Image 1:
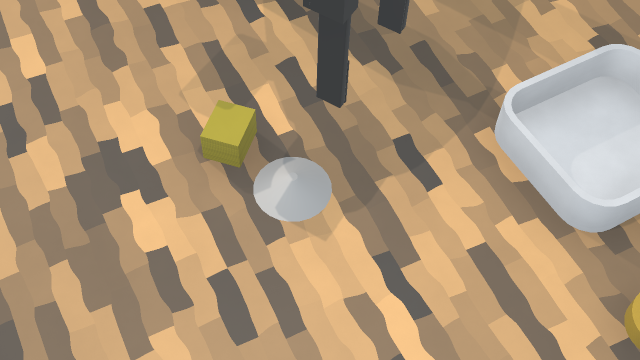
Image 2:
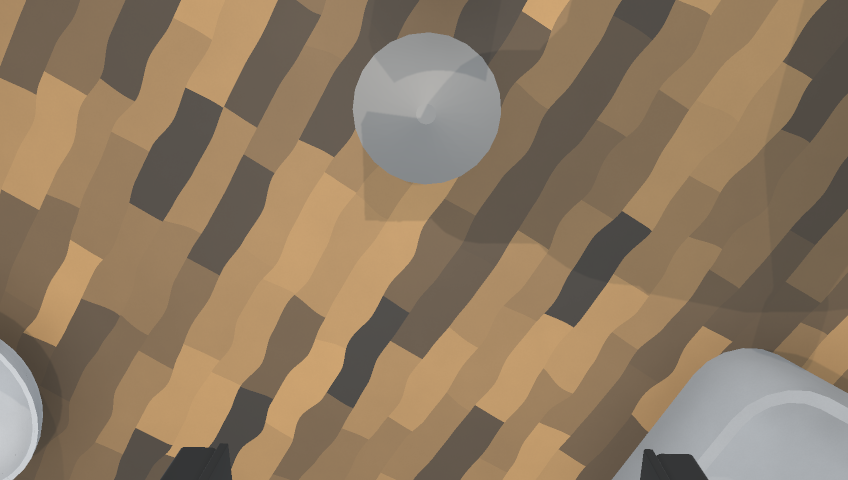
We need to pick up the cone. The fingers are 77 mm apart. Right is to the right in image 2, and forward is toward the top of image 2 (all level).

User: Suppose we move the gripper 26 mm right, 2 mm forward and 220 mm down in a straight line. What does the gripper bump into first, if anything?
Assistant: The table
